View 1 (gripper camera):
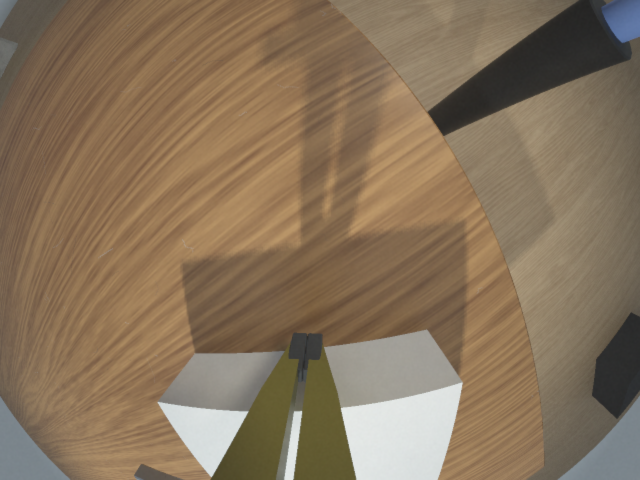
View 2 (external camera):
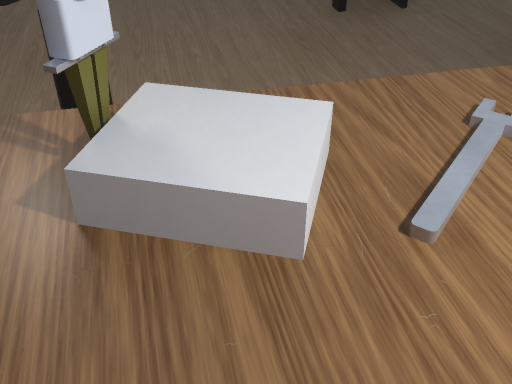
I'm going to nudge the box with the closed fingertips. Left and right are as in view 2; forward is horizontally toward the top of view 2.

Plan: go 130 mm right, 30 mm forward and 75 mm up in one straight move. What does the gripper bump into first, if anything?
The box
